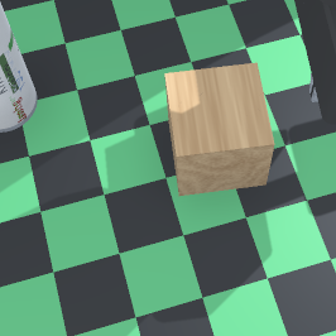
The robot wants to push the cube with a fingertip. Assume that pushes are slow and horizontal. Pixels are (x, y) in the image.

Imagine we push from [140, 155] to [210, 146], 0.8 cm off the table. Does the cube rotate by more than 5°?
No.
